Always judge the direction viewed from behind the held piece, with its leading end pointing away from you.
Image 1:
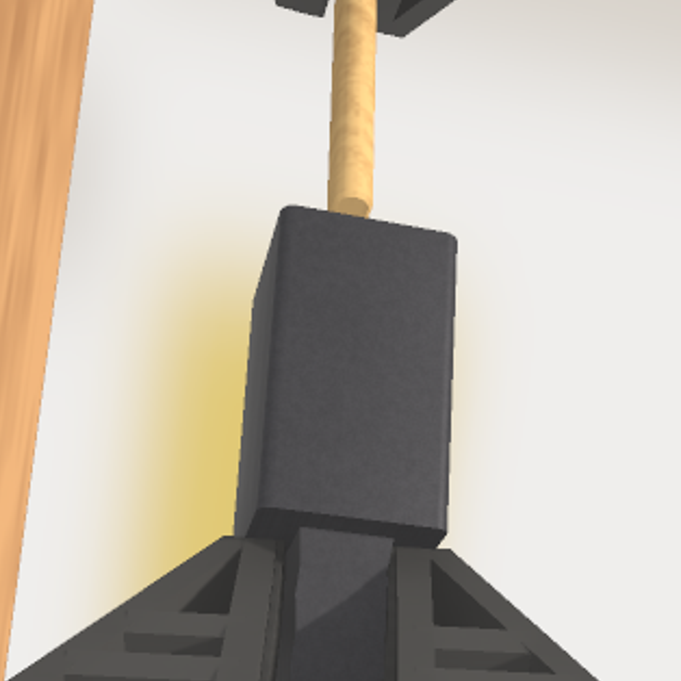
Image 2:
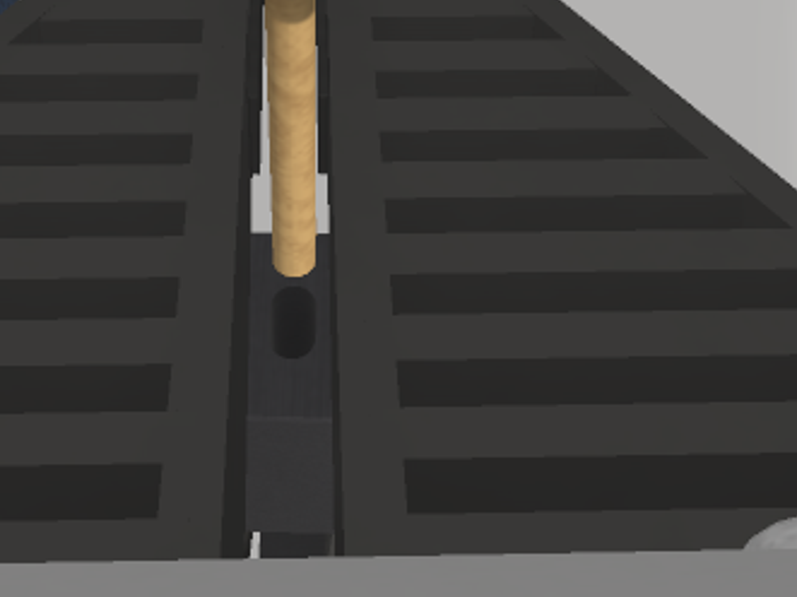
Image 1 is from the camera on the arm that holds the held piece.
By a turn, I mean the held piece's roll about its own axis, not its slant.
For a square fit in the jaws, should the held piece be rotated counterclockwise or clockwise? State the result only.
counterclockwise
